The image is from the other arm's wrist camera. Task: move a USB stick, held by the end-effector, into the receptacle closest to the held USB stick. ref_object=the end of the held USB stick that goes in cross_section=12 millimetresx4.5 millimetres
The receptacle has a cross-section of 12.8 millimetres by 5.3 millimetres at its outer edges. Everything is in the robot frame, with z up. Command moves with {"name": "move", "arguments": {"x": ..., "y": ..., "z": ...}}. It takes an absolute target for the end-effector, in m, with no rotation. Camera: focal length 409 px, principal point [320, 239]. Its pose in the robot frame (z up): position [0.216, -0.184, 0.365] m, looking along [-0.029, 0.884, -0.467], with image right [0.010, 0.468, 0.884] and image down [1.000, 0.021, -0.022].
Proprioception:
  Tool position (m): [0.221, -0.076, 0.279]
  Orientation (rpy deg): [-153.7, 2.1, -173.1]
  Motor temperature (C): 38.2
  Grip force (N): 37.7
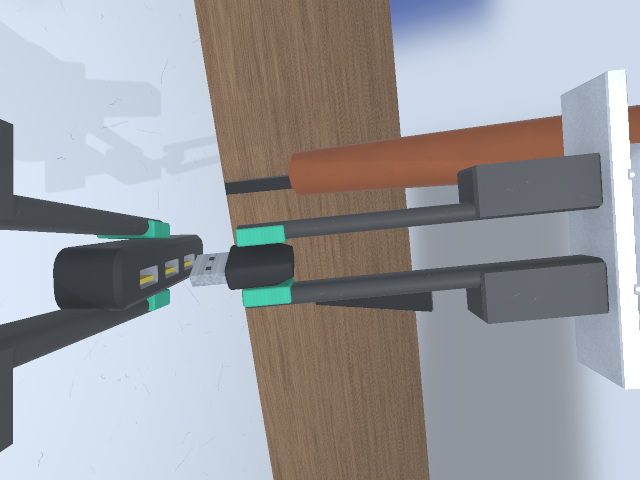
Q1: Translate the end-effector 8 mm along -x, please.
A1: {"name": "move", "arguments": {"x": 0.213, "y": -0.076, "z": 0.279}}
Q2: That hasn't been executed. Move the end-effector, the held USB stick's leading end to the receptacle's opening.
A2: {"name": "move", "arguments": {"x": 0.220, "y": -0.078, "z": 0.271}}
